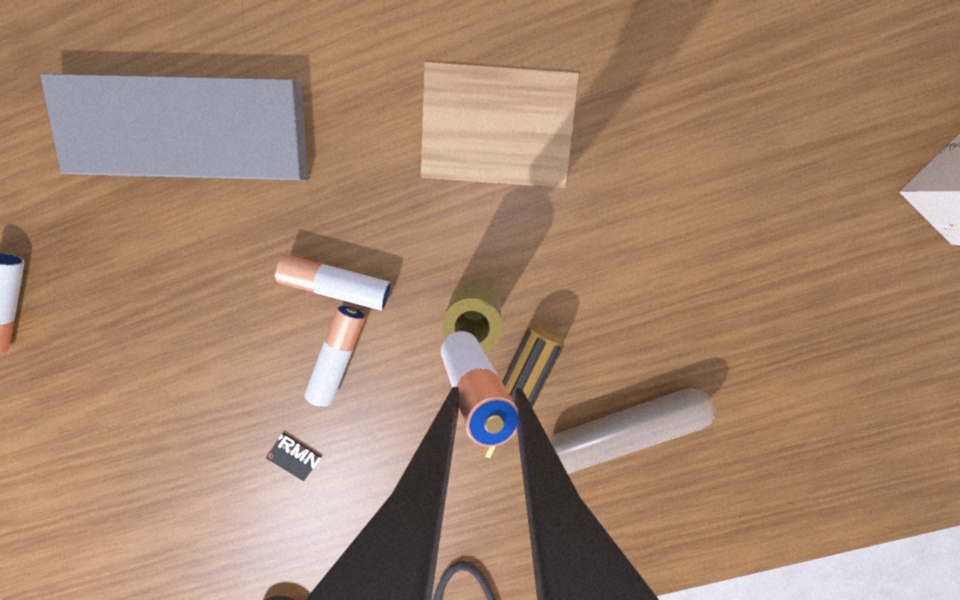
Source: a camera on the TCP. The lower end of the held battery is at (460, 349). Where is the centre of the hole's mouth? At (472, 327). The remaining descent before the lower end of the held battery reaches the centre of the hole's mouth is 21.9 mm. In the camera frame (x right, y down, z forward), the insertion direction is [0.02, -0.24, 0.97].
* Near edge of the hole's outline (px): (474, 310)
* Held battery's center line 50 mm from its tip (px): (483, 400)
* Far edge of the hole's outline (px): (469, 344)
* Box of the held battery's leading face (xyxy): [441, 331, 478, 367]
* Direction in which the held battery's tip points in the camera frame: [-0.22, -0.26, 0.94]
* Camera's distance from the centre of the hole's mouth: 21.9 cm
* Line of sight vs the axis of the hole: 18.1°
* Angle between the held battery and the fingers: 13.7°
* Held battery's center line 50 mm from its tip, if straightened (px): (450, 399)
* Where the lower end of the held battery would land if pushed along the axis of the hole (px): (462, 334)

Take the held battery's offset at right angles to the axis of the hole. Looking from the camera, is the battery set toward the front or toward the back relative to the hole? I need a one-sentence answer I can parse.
It is set toward the back.

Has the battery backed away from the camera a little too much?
Yes

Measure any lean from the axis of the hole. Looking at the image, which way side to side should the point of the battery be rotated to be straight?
Right

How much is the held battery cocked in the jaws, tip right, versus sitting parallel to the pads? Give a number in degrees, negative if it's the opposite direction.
-13.7
